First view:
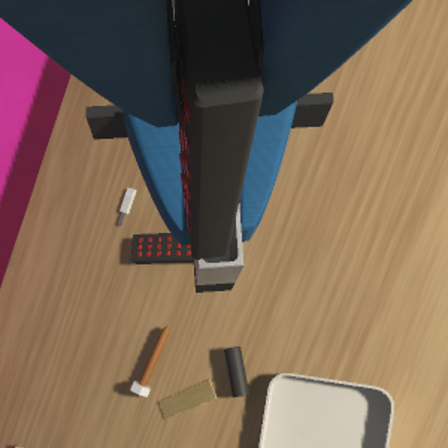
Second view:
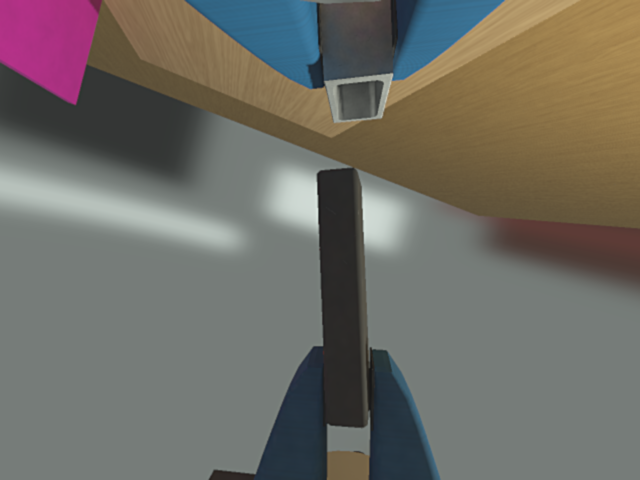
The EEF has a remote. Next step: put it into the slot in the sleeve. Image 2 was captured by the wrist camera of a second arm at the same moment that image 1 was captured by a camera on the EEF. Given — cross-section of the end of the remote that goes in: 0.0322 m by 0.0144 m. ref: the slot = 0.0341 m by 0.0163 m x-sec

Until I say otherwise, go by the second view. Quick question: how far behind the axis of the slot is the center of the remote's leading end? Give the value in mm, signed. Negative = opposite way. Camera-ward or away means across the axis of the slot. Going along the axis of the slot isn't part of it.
6.4

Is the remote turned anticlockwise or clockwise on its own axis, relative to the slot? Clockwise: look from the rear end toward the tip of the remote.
Anticlockwise

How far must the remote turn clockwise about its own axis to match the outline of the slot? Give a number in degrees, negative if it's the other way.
4

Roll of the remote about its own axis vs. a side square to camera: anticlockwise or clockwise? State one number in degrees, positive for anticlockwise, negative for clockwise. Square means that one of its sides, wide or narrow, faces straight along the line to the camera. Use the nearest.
6

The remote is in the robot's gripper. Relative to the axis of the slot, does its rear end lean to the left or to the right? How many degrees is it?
0 degrees

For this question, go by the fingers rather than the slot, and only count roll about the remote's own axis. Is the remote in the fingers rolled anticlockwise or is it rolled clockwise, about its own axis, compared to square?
Anticlockwise

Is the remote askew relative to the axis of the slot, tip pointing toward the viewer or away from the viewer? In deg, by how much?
Away, 5 degrees

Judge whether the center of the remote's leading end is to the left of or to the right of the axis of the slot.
Left

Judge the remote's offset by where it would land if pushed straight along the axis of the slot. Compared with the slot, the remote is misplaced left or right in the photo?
Left
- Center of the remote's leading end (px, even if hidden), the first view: [204, 220]
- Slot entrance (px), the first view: [218, 225]
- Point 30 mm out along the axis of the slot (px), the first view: [223, 198]
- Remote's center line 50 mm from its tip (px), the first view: [209, 143]
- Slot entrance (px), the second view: [357, 103]
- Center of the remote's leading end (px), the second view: [341, 178]
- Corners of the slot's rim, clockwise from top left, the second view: [332, 85], [384, 79], [376, 117], [338, 121]
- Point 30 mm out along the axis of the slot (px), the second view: [361, 186]
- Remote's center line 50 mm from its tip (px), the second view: [346, 305]
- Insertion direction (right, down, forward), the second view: [-0.06, -1.00, -0.06]
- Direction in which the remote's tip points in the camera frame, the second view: [-0.04, -1.00, 0.03]
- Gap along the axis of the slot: 25.7 mm
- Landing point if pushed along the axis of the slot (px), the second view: [337, 111]
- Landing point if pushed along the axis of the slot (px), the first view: [202, 240]

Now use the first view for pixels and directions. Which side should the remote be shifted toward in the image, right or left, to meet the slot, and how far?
Right, 5.9 mm

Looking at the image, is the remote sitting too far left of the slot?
Yes
